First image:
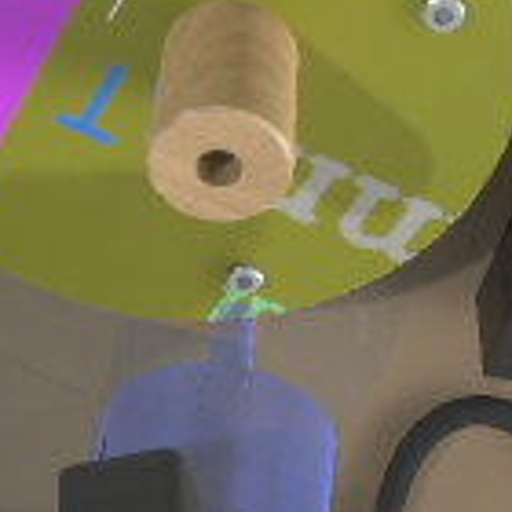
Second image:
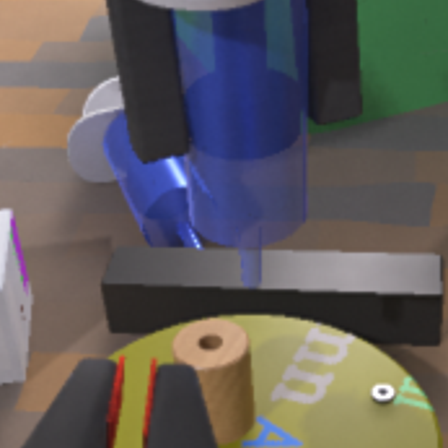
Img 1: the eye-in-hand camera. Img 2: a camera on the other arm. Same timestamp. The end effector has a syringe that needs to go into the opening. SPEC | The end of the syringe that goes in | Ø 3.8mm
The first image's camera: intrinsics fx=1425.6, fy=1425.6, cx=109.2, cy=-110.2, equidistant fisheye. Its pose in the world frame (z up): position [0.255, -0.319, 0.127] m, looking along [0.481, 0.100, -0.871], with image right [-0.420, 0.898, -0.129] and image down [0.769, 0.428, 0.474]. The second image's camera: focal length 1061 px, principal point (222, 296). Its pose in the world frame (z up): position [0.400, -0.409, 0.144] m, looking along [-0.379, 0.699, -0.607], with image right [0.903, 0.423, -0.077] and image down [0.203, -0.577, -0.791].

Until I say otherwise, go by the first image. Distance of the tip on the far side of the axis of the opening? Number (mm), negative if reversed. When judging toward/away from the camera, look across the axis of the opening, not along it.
+7.8

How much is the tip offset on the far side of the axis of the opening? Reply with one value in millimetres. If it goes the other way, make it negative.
+7.8

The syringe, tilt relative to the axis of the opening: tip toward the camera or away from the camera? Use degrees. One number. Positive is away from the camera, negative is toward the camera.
-1

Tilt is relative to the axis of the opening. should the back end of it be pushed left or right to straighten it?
right

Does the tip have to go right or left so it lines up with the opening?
left

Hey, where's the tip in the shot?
(236, 312)

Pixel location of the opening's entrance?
(218, 168)

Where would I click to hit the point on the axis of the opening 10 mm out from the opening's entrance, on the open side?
(210, 243)

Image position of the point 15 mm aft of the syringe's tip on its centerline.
(216, 444)

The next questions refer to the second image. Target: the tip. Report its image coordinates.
(252, 281)

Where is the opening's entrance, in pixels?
(210, 342)

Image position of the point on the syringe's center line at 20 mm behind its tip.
(246, 181)

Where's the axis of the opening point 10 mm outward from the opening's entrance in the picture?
(205, 296)

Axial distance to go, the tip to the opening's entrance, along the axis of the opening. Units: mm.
10.3 mm

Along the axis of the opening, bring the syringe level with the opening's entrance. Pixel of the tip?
(255, 329)

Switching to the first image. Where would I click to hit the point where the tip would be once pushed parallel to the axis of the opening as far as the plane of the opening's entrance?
(243, 234)
